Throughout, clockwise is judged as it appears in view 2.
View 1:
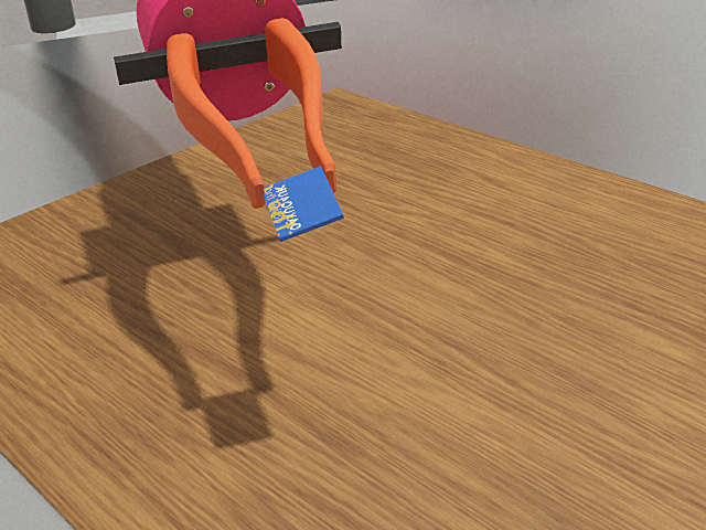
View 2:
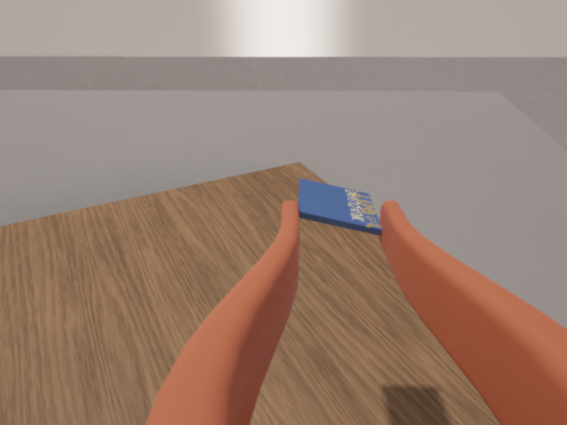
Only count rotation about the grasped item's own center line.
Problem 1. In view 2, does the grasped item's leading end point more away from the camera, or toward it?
away

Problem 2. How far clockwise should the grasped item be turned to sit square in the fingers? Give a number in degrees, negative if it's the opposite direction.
-13
